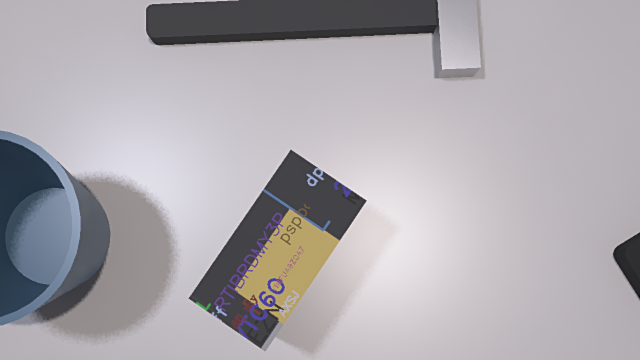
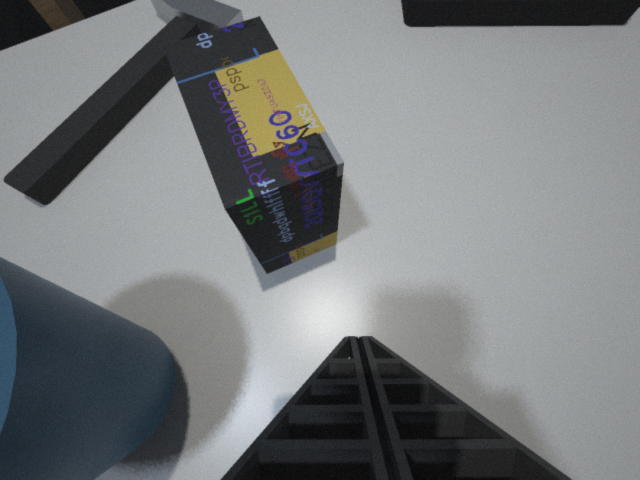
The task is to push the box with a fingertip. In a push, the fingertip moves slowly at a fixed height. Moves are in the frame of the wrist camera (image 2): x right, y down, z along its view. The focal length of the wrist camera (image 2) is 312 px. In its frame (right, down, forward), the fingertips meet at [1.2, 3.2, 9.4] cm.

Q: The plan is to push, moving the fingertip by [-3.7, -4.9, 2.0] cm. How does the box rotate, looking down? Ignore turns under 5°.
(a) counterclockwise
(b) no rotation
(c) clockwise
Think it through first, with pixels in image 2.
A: The push goes from [358, 345] to [251, 194].
In image 2, it goes mostly up.
The center of mass is at [263, 161]. Projected to the push's height, it's at [253, 126].
The push's line passes left of the center of mass.
Pushing up, left of the center of mass, turns it clockwise.
Answer: c

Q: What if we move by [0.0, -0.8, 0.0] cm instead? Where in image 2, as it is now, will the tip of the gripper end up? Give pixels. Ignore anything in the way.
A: [357, 320]

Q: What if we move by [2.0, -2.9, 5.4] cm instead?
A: [385, 245]

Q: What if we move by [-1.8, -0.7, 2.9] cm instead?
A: [303, 302]

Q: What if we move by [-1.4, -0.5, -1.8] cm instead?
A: [310, 351]

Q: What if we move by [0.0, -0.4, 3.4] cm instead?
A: [348, 307]

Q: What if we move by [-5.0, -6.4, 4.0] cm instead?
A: [230, 165]

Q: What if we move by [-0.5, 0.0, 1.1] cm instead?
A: [340, 334]
